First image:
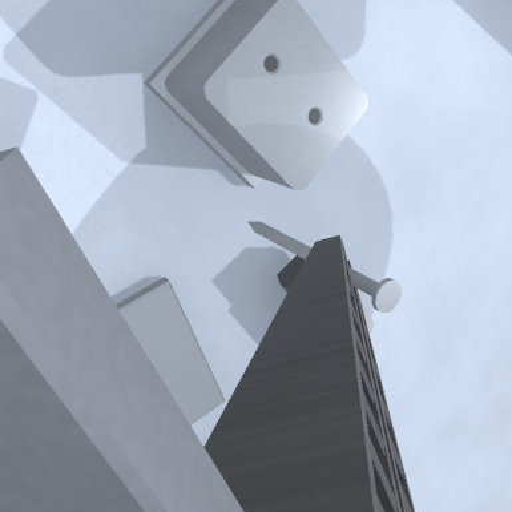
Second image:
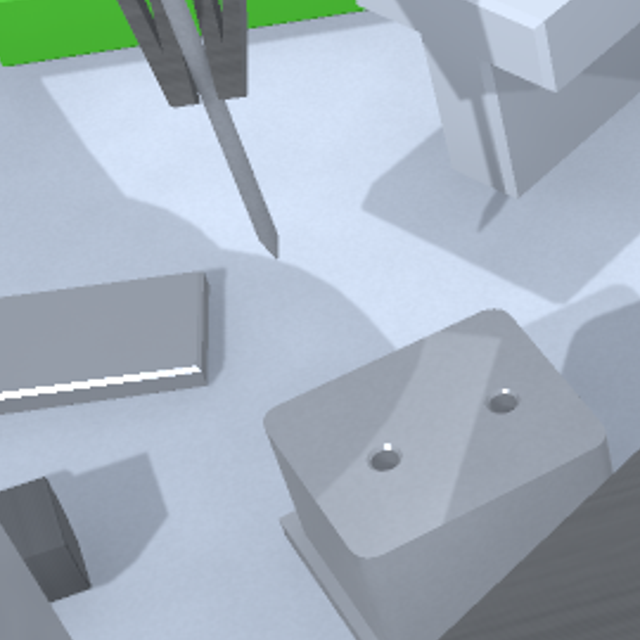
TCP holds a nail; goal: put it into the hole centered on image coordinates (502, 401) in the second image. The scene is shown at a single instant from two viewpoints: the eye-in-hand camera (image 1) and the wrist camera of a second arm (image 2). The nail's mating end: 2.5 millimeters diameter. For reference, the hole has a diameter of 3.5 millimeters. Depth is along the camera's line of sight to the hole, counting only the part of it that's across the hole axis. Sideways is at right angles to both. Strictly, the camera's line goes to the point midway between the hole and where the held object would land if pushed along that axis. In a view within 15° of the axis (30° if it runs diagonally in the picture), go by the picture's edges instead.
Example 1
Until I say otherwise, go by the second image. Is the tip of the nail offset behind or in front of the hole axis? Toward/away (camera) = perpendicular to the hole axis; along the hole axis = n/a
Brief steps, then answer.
The second image: leading end at (276, 258), hole at (502, 401)
The first image: leading end at (248, 222), hole at (272, 63)
Let g be the gap along the axis, d the offset away from the second image's camera, and s the offset to the right in the second image
s ≈ -22.3 mm
In the second image it looks 24.0 mm out along the axis: 0.7 g + 0.71 d + 0.04 s = 24.0
In the first image it looks -3.4 mm out along the axis: 0.51 g - 0.72 d - 0.46 s = -3.4
Solving: g = 9.5 mm, d = 25.7 mm
So: Behind

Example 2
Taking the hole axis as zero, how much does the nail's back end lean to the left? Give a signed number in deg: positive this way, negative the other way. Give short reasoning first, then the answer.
Leading end at (276, 258)
30 mm back along its center line: (201, 70)
If it were straight, that would be at (212, 69)
The difference has a component of 10.9 px to the left
At about 8.79 px/mm, that's 10.9 / 8.79 = 1.2 mm
Its back end leans asin(1.2 / 30) = 2° that way, so its leading end points to the right
So: 2
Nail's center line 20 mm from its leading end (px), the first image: (302, 250)
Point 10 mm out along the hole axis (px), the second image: (489, 346)
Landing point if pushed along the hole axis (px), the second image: (294, 311)
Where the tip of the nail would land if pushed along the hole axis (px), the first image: (227, 212)

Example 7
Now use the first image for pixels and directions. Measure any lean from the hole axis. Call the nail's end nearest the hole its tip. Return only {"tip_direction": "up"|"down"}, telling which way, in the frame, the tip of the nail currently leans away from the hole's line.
{"tip_direction": "up"}
